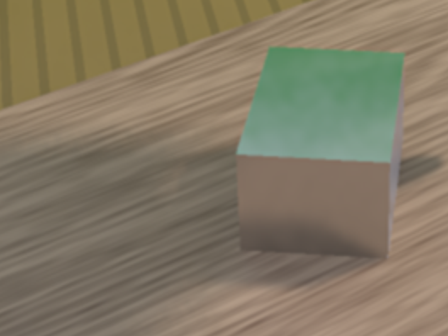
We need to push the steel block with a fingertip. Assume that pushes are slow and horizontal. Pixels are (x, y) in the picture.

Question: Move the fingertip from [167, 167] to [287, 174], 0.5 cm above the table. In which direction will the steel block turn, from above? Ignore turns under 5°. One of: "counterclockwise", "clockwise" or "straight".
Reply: straight
